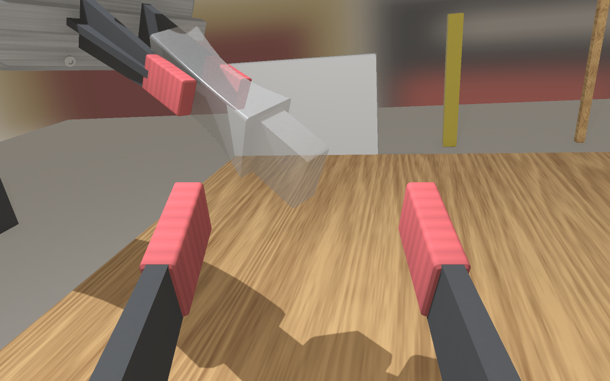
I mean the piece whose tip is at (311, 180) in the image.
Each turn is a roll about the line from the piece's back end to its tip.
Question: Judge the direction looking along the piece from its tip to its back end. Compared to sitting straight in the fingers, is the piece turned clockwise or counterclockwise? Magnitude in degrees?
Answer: Counterclockwise, 18.1 degrees
